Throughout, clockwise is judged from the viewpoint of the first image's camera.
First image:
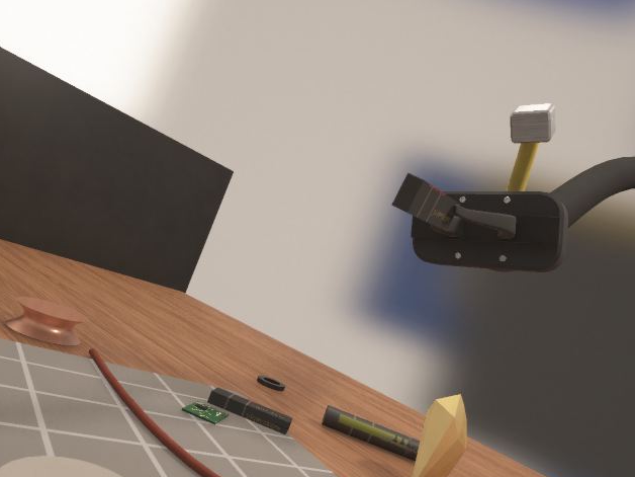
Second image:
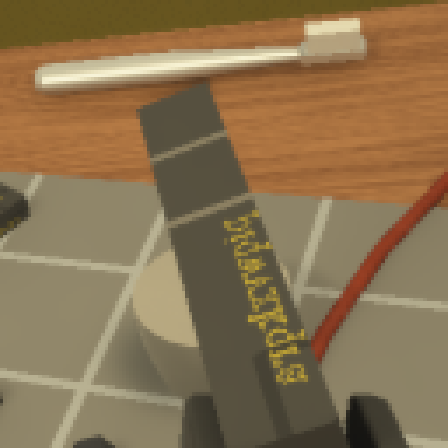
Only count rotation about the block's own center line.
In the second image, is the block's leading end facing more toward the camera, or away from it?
Away
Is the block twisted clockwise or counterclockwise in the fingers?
Clockwise
